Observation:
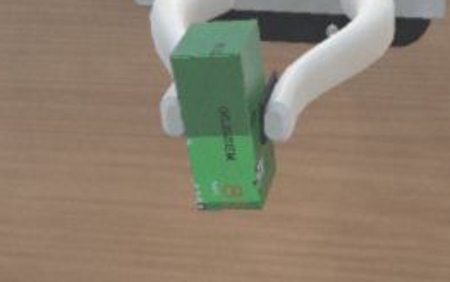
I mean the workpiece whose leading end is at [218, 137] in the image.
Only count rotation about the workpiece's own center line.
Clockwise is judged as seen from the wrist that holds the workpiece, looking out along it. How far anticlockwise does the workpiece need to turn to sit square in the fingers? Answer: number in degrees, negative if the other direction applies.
+5.1

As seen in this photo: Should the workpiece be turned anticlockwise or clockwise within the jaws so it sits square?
clockwise
